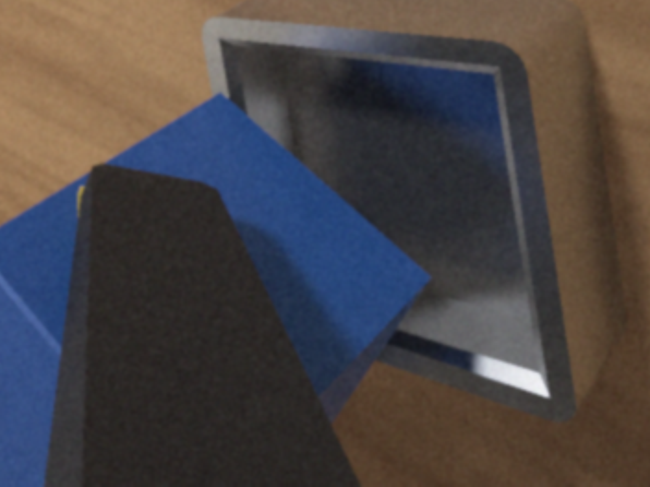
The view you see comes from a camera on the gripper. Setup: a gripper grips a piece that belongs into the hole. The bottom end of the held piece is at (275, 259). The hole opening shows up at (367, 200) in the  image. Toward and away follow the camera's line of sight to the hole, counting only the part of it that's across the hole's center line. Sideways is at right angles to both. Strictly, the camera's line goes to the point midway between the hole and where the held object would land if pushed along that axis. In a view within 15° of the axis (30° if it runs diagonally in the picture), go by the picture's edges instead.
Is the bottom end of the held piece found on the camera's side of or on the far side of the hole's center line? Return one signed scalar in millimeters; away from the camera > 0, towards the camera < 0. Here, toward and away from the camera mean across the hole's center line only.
8
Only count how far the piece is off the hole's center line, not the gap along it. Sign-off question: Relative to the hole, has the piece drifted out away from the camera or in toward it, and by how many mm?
Out away from the camera, 8 mm
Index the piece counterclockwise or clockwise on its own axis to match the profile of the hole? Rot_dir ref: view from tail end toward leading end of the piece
Counterclockwise
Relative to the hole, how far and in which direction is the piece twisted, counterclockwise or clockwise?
It's twisted 35° clockwise.
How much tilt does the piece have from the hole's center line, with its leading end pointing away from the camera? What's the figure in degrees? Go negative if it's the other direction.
0
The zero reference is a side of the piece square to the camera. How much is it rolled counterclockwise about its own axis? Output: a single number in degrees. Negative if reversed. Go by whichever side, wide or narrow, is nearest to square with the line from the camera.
14
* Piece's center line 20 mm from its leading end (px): (48, 450)
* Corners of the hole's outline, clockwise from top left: (229, 49), (488, 78), (534, 380), (272, 297)
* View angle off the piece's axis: 48°
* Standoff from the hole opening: 2 mm
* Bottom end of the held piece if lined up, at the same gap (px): (354, 211)
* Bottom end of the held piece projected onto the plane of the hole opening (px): (288, 247)
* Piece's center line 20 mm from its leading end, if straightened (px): (49, 450)
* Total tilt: 0°
